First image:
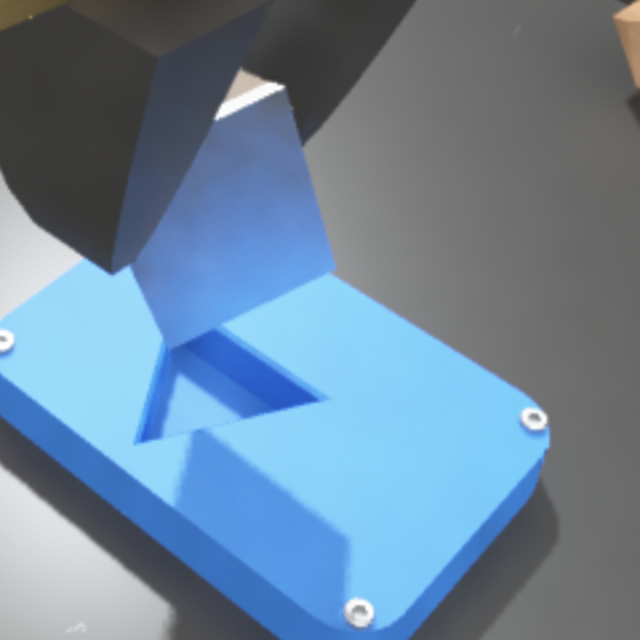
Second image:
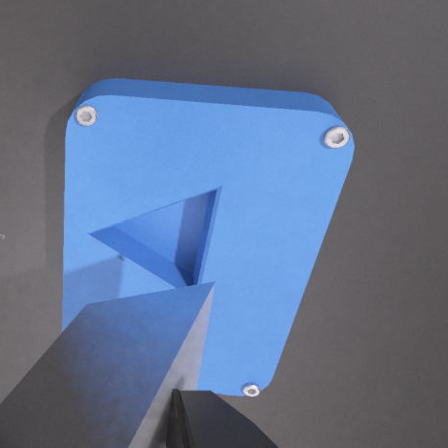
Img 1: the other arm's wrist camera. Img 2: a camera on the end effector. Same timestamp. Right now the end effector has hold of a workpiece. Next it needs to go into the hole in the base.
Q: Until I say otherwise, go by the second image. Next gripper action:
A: Swing the workpiece's back end 19 deg right and 7 deg away from the camera, pivoting on its tip. Turn it 2 deg clockwise, as seen from its back end. Shift the workpiece 2.1 mm toward the camera. Then push it straight in.
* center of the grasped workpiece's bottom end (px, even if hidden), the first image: (232, 273)
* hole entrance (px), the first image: (213, 376)
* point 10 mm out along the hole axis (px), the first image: (216, 343)
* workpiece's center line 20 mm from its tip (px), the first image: (210, 214)
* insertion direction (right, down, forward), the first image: [-0.03, 0.79, 0.61]
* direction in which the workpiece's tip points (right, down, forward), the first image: [0.25, 0.64, 0.73]
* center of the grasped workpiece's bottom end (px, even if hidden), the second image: (163, 327)
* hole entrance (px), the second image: (165, 245)
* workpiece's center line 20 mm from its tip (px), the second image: (131, 381)
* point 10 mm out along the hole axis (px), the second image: (164, 266)
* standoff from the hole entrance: 30.9 mm
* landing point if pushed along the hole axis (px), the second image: (166, 251)
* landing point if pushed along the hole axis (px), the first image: (222, 380)
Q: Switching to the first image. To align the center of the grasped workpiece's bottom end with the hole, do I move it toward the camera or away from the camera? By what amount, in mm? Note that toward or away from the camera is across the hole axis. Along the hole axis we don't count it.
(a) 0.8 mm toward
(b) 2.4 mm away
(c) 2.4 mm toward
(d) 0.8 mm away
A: d
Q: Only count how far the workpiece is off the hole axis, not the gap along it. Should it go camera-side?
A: No.
